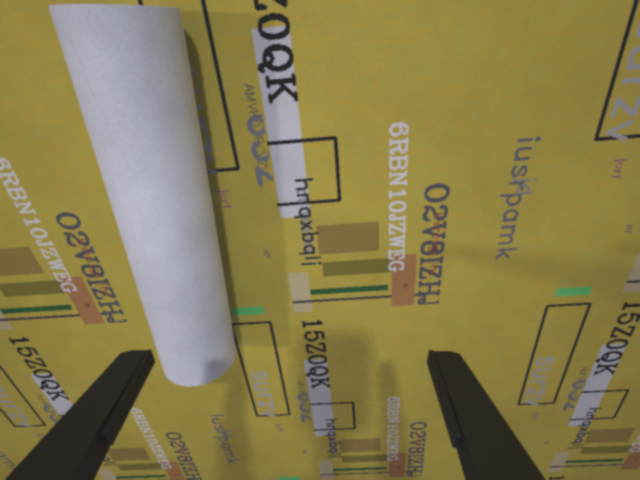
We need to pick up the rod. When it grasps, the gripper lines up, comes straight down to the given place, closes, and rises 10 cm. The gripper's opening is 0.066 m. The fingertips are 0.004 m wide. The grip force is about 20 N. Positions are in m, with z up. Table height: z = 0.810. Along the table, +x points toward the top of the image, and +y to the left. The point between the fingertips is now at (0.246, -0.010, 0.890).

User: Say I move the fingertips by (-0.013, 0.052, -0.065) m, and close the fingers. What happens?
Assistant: It's held firmly, and lifts cleanly.

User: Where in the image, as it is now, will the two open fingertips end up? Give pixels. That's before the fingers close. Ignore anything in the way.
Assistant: (98, 255) and (257, 254)

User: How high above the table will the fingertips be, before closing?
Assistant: 0.015 m

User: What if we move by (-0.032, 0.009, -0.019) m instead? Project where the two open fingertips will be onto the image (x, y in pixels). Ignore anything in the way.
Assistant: (174, 378) and (372, 378)

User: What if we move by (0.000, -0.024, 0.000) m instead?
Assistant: (252, 356) and (528, 356)

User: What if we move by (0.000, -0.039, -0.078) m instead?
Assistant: (318, 214) and (474, 213)

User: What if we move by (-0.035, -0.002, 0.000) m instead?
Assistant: (189, 440) and (416, 441)

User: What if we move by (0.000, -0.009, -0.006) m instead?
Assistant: (198, 338) and (458, 339)

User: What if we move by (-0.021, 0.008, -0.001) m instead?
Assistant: (142, 407) and (383, 408)
